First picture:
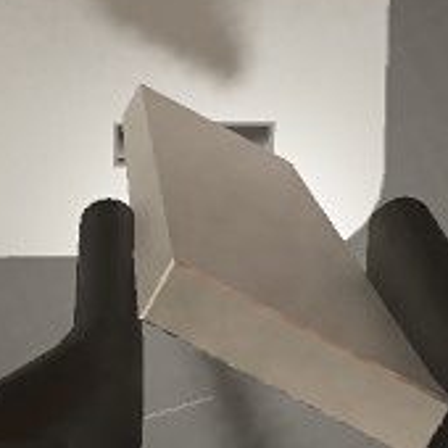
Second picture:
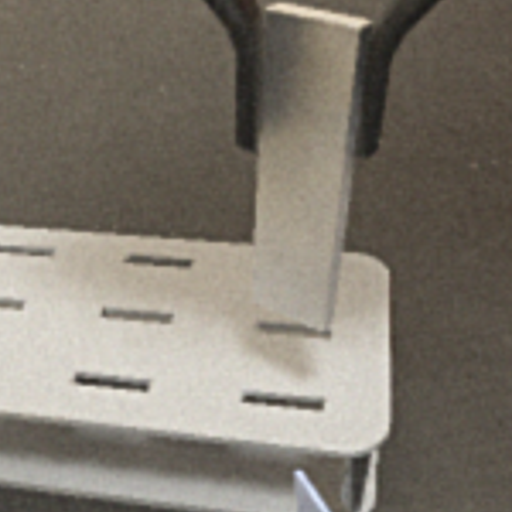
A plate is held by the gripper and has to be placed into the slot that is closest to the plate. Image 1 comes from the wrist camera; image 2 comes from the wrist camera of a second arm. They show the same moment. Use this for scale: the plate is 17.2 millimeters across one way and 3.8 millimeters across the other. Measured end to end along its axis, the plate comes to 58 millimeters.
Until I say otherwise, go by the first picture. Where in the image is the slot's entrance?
(193, 144)

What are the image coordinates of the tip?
(206, 139)

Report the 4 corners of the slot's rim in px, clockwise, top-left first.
(117, 126), (270, 125), (269, 162), (117, 162)

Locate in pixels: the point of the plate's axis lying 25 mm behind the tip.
(233, 203)

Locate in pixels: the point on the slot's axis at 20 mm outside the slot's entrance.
(207, 187)

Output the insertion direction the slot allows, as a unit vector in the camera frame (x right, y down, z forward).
[0.00, -0.12, 0.99]

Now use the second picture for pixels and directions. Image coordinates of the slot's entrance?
(283, 398)

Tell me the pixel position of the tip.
(291, 312)

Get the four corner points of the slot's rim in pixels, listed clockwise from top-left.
(244, 388), (325, 396), (324, 410), (241, 400)

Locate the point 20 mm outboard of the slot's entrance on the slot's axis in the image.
(289, 324)

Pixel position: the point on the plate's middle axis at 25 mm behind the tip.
(301, 202)

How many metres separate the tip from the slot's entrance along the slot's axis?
0.019 m

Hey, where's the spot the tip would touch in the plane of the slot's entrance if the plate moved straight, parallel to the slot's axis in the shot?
(285, 384)

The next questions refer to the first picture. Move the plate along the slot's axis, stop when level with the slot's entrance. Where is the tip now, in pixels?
(193, 103)

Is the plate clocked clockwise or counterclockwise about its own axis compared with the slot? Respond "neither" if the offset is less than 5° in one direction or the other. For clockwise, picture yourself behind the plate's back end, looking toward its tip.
Clockwise

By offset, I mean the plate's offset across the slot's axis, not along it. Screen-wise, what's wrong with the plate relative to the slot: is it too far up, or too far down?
It's too far up on the screen.

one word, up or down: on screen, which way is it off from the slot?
up

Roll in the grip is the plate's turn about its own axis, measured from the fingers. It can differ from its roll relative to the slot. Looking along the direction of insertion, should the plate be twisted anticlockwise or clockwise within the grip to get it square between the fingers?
anticlockwise

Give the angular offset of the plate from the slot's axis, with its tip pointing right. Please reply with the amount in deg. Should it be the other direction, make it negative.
-0.4

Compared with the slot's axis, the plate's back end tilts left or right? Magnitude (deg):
0.4° right
